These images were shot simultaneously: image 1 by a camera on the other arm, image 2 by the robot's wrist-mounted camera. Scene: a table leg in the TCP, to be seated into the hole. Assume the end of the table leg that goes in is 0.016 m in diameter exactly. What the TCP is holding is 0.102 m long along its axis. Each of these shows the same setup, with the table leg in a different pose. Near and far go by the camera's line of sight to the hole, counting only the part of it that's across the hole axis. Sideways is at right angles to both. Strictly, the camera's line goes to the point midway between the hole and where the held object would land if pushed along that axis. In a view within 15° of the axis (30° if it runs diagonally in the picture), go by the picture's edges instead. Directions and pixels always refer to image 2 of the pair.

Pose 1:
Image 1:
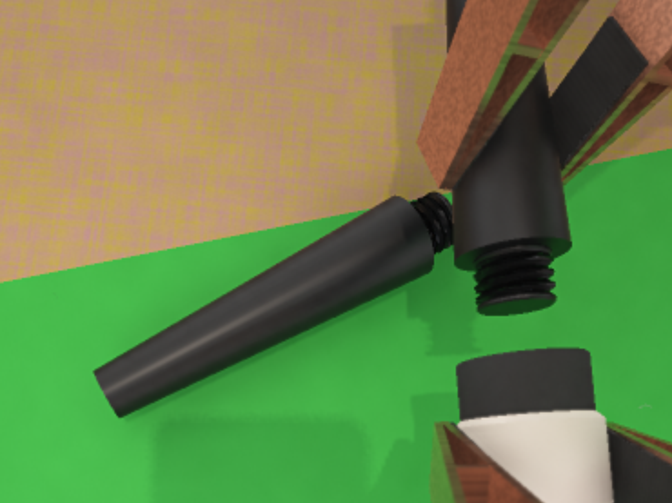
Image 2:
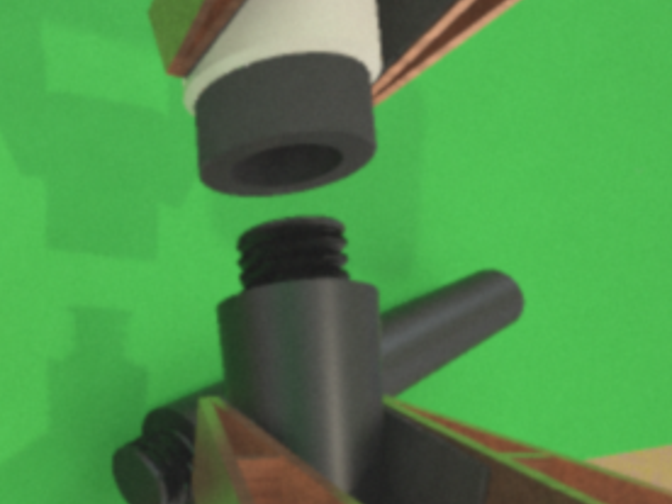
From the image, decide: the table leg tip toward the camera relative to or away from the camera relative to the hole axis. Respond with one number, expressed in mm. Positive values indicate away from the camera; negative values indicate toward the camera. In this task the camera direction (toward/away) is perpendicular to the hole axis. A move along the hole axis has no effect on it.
0.0
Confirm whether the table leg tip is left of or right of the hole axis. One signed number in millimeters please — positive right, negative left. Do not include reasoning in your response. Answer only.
0.0
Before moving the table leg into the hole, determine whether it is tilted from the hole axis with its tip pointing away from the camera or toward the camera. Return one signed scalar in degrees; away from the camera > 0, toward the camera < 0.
0
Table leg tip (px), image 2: (289, 232)
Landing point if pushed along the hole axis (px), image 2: (284, 166)

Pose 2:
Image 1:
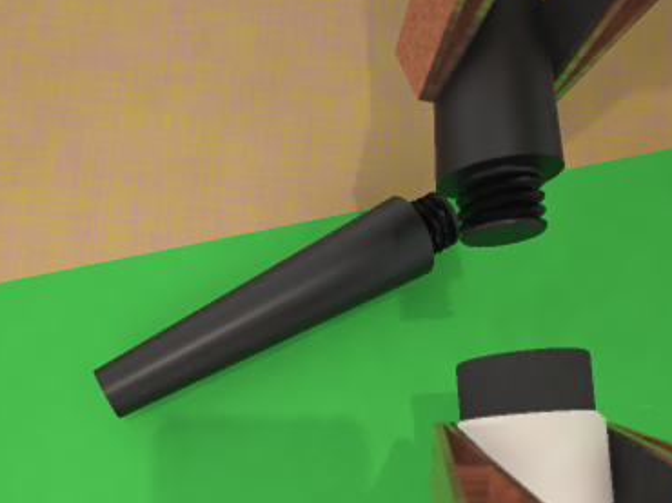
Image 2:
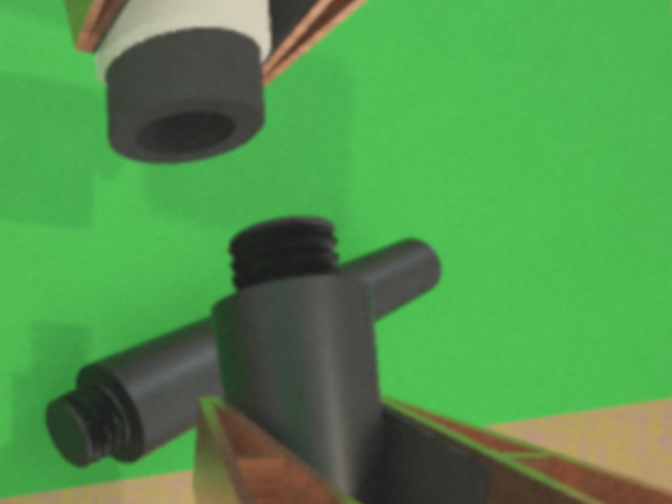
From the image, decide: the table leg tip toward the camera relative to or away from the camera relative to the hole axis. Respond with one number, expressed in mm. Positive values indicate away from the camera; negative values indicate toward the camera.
-5.9
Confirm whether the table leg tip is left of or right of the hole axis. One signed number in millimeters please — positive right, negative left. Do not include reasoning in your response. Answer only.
+13.4
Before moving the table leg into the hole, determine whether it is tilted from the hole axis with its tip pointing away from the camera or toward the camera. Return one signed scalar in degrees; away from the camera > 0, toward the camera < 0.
+2
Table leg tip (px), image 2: (280, 234)
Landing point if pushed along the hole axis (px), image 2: (271, 104)

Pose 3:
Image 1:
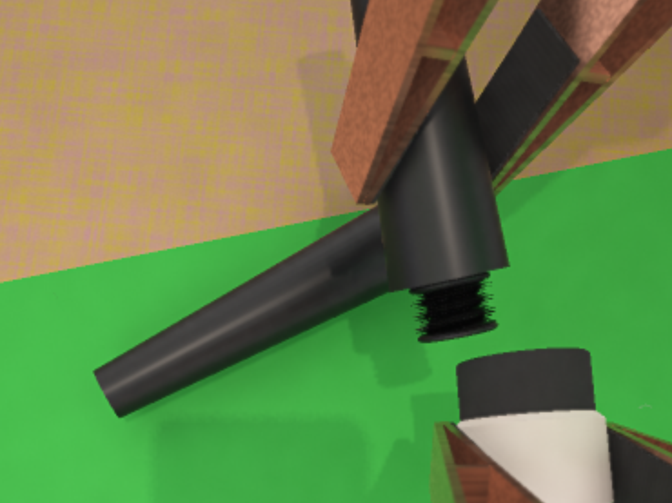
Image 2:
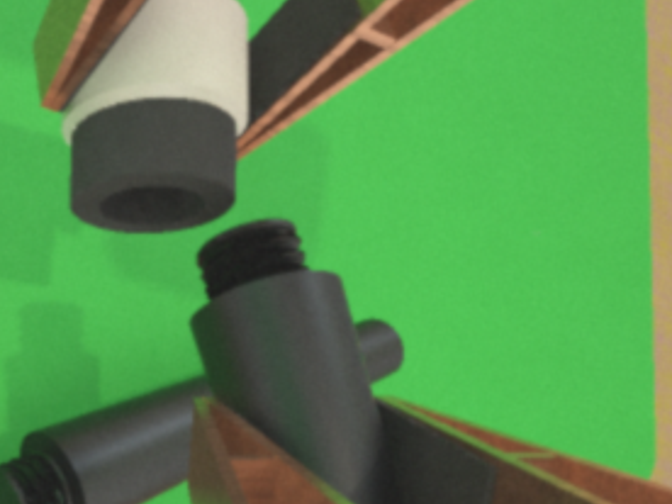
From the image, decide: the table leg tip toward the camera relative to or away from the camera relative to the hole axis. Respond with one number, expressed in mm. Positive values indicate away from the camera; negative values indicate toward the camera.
+4.9
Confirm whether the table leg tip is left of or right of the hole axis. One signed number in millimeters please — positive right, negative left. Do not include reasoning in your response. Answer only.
+14.1
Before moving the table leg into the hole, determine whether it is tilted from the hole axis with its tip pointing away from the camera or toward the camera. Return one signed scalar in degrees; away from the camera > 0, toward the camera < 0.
+4
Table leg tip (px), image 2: (244, 241)
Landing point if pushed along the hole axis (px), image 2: (244, 213)
